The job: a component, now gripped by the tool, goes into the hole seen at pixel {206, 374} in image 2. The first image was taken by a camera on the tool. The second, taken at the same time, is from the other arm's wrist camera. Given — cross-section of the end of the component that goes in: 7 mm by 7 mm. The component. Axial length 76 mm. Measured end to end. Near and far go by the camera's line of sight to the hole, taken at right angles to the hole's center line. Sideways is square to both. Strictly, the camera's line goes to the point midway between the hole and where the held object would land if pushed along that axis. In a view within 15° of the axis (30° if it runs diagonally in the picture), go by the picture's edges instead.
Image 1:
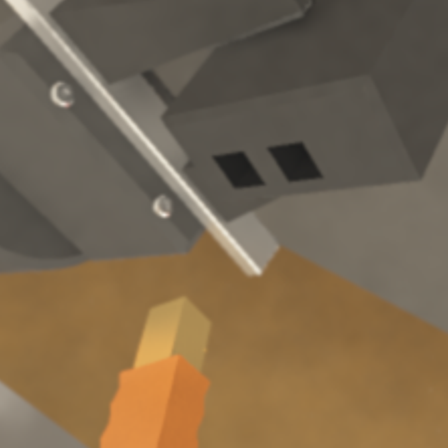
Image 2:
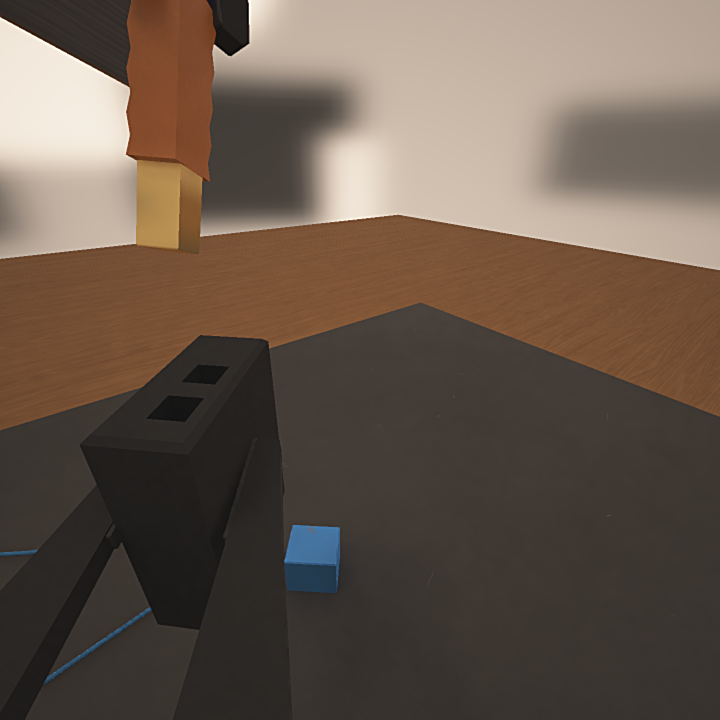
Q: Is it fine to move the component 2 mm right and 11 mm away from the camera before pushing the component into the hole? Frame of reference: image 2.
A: Not yet. Swing the component's tail end 13° left and 15° towards the camera, pivoting on its tip. Then make that move, and guide it straight in.
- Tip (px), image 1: (181, 314)
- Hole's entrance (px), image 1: (295, 162)
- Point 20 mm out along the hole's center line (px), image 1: (245, 244)
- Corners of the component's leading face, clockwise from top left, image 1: (150, 307), (185, 295), (211, 321), (177, 332)
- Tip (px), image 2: (169, 250)
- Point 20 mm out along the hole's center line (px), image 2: (189, 292)
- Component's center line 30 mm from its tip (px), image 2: (174, 55)
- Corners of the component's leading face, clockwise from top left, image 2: (135, 245), (178, 249), (199, 254), (161, 250)
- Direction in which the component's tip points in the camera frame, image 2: [-0.10, 0.98, 0.15]
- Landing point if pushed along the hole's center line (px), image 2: (202, 401)
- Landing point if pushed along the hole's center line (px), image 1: (261, 187)
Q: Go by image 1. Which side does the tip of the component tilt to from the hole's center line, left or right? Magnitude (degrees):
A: Left, 14°
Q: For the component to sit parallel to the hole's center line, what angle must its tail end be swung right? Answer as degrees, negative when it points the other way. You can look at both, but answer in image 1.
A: -14
